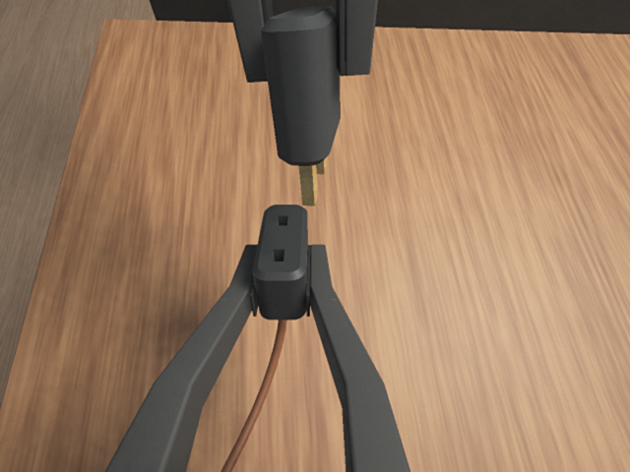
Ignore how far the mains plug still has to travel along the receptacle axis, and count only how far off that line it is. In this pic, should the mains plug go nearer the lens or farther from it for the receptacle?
Farther
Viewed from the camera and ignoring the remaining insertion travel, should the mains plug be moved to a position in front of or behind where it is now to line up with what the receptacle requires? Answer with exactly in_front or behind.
behind
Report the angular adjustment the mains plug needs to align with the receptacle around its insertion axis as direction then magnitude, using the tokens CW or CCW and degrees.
CCW 9
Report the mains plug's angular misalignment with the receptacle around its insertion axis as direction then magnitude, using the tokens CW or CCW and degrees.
CW 9
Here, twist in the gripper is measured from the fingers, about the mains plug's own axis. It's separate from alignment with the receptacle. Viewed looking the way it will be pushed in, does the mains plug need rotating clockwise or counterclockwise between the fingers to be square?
counterclockwise
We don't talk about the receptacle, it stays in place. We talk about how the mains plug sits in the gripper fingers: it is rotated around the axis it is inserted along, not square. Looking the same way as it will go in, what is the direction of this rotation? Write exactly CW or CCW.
CW
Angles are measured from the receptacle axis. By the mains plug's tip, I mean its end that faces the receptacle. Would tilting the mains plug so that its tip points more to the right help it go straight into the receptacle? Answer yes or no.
no
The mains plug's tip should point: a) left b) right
a
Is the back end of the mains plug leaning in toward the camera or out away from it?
away
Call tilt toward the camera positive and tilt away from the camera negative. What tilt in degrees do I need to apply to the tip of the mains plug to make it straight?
-3°
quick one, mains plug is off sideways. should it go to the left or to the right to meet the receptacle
to the left
